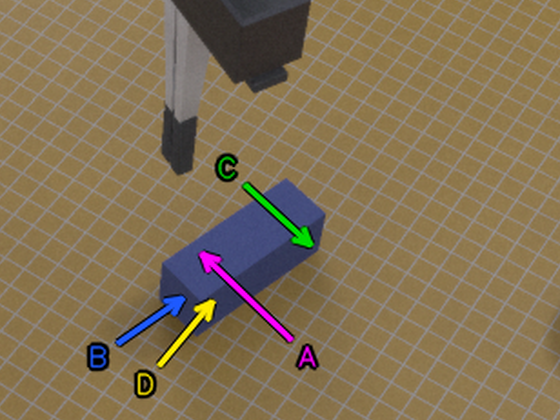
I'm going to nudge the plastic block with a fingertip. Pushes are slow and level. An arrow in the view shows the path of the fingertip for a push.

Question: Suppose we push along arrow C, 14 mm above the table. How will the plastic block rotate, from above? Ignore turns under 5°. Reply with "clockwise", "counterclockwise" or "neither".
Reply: clockwise
